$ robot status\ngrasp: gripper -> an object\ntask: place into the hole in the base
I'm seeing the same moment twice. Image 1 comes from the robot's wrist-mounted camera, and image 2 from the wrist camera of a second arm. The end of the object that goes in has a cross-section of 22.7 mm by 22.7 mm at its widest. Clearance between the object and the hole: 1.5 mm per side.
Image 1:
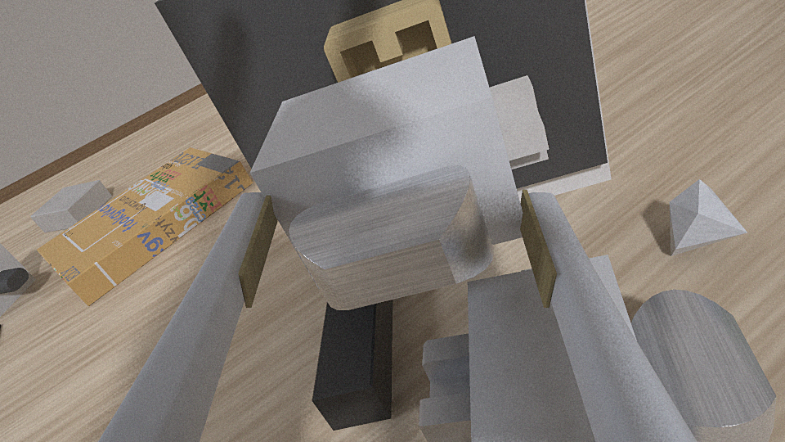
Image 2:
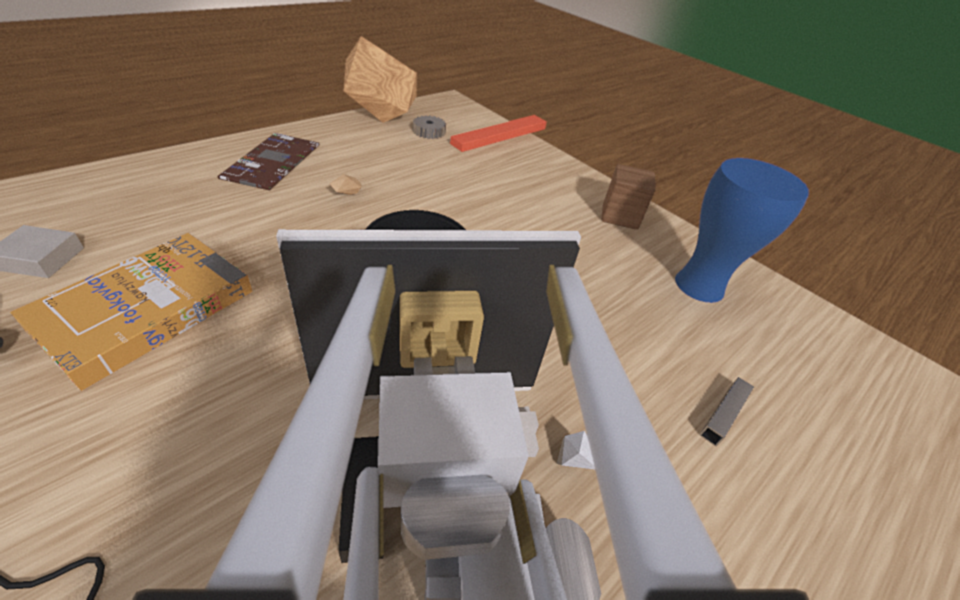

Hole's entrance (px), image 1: x=399, y=79
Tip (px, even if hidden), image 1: x=398, y=108
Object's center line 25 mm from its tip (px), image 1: x=396, y=154
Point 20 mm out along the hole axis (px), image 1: x=399, y=108
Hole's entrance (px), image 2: x=440, y=341
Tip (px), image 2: x=441, y=373
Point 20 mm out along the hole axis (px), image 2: x=445, y=380
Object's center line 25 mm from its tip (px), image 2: x=446, y=428
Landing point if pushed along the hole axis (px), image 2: x=438, y=344
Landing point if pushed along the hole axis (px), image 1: x=398, y=86
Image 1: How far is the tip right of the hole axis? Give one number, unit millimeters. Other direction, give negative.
0
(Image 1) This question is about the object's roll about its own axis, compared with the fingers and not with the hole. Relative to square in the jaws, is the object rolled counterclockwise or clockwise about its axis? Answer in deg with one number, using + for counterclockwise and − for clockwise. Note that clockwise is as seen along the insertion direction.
19
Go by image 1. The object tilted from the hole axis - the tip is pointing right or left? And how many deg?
1° right
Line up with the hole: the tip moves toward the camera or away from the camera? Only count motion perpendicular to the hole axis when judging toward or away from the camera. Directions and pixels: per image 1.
Toward
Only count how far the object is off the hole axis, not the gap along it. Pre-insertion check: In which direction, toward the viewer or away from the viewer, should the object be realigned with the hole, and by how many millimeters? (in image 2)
Toward the viewer, 2 mm
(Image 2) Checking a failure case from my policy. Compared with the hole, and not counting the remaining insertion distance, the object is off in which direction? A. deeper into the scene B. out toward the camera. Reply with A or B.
A
